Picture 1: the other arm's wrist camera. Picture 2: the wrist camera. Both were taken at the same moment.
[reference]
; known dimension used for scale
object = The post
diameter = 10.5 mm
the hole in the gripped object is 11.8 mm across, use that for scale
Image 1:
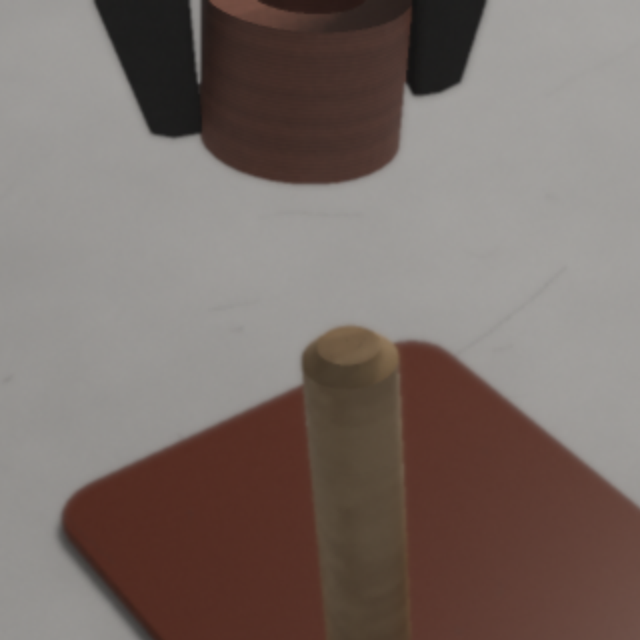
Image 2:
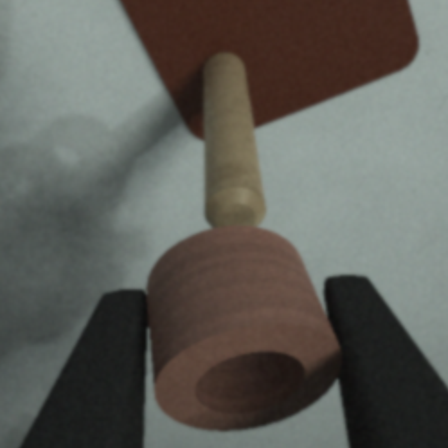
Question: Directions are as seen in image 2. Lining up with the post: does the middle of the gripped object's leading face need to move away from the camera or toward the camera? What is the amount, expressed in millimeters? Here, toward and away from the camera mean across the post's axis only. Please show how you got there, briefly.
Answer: Image 2: leading end at (226, 285), post at (235, 219)
Image 1: leading end at (300, 139), post at (348, 344)
Let g be the gap along the axis, d the offset away from image 2's camera, and s the offset to the right in image 2
s ≈ -2.0 mm
In image 2 it looks 8.4 mm out along the axis: 0.66 g + 0.75 d + 0.01 s = 8.4
In image 1 it looks 20.9 mm out along the axis: 0.79 g - 0.6 d + 0.13 s = 20.9
Solving: g = 21.2 mm, d = -7.4 mm
Answer: away, 7.4 mm
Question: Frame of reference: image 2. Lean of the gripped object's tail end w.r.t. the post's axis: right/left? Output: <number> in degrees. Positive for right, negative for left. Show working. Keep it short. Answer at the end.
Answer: Leading end at (226, 285)
10 mm back along its center line: (240, 345)
If it were straight, that would be at (229, 349)
The difference has a component of 11.7 px right
At about 8.92 px/mm, that's 11.7 / 8.92 = 1.3 mm
Its tail end leans asin(1.3 / 10) = 7° that way, so its leading end points left
Answer: 7
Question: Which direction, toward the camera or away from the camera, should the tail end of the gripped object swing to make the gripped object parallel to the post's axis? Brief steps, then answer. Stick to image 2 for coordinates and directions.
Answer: Leading end at (226, 285)
10 mm back along its center line: (240, 345)
If it were straight, that would be at (229, 349)
The difference has a component of 2.7 px toward the camera
At about 4.84 px/mm, that's 2.7 / 4.84 = 0.6 mm
Its tail end leans asin(0.6 / 10) = 3° that way, so its leading end points away from the camera
Answer: away
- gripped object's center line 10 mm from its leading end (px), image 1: (304, 45)
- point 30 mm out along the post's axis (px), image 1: (331, 93)
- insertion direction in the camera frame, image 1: [0.02, 0.73, 0.68]
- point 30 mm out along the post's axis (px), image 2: (247, 373)
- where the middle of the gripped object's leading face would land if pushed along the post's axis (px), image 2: (221, 184)
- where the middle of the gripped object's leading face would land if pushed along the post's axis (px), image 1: (314, 308)
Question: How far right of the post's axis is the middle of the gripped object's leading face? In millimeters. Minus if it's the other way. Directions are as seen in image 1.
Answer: -3.4
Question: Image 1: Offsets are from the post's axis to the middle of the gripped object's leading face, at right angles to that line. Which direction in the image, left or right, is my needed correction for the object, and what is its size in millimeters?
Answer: Right, 3.4 mm
